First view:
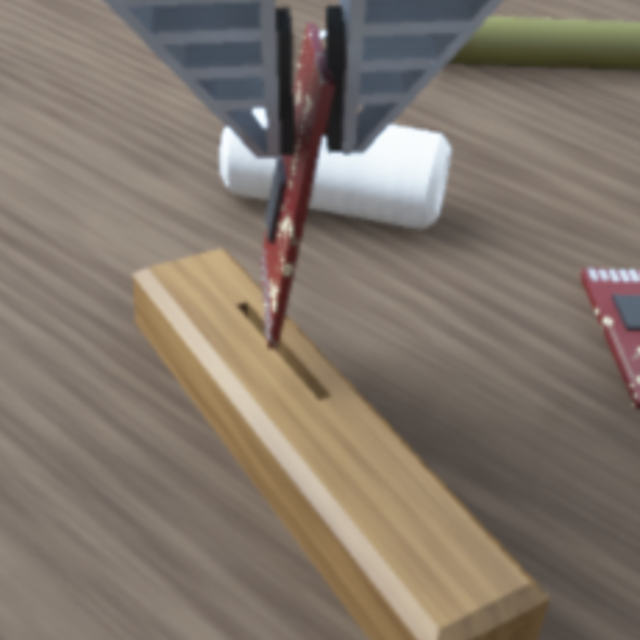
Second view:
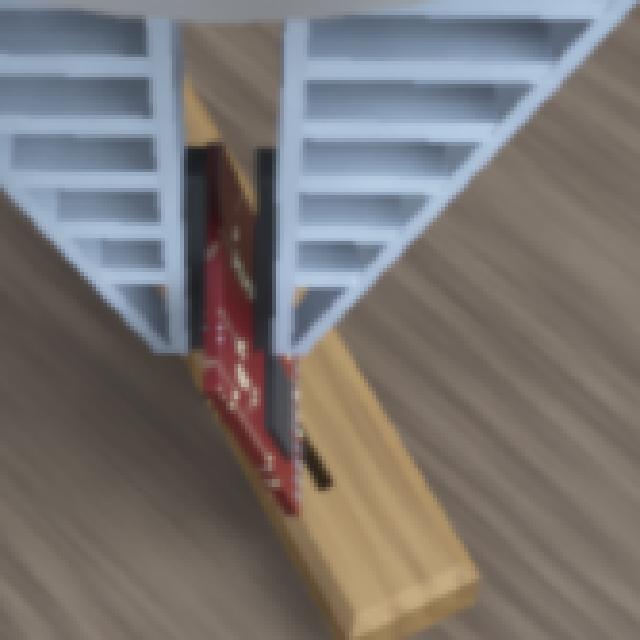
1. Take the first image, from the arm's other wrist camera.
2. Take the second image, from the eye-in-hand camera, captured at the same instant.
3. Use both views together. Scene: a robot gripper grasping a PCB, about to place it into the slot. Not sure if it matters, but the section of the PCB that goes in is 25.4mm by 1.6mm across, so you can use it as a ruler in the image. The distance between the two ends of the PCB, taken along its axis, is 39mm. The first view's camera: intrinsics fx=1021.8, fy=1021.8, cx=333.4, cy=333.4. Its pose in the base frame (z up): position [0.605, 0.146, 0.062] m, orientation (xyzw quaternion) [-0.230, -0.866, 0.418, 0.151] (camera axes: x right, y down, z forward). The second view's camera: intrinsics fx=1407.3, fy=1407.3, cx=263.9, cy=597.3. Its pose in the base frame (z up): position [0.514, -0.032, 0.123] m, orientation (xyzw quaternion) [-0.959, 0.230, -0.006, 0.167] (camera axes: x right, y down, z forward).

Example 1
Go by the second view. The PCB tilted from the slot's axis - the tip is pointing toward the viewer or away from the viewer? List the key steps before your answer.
Tip at x=293, y=415
30 mm back along its center line: x=235, y=305
If it were straight, that would be at x=279, y=280
The difference has a component of 17.0 px toward the viewer
At about 8.87 px/mm, that's 17.0 / 8.87 = 1.9 mm
Its tail end leans asin(1.9 / 30) = 4° that way, so its tip points away from the viewer
Final answer: Away
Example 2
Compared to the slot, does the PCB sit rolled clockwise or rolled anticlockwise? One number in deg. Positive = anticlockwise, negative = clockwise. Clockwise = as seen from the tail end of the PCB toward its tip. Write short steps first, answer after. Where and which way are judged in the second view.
Across its tip, its midline runs from x=286, y=416 to x=300, y=415
Matched to the slot, that would run from x=287, y=419 to x=299, y=412
So it's rolled about 27° clockwise
Final answer: -27
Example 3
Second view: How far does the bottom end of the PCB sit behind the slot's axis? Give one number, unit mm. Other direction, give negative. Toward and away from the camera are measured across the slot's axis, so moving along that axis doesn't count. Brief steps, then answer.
The second view: tip at x=293, y=415, slot at x=279, y=403
The first view: tip at x=268, y=303, slot at x=281, y=348
Let g be the gap along the axis, d the offset away from the second view's camera, and s the offset to the right in the second view
s ≈ 1.5 mm
In the second view it looks -1.7 mm out along the axis: 0.45 g + 0.89 d - 0.01 s = -1.7
In the first view it looks 6.7 mm out along the axis: 0.79 g - 0.61 d - 0.11 s = 6.7
Solving: g = 5.2 mm, d = -4.5 mm
Final answer: -4.5
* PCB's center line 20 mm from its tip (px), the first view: x=292, y=183
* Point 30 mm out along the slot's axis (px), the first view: x=289, y=172
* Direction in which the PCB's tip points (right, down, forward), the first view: [-0.21, 0.83, 0.52]
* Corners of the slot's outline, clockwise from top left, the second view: x=226, y=324, x=241, y=317, x=335, y=484, x=319, y=492
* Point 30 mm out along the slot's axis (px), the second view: x=263, y=271
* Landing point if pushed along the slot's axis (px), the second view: x=295, y=435
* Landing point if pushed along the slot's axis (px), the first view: x=267, y=330
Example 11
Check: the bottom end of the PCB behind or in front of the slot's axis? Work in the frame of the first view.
Behind
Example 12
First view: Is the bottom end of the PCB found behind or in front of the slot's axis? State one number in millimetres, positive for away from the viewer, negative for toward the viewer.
4.2
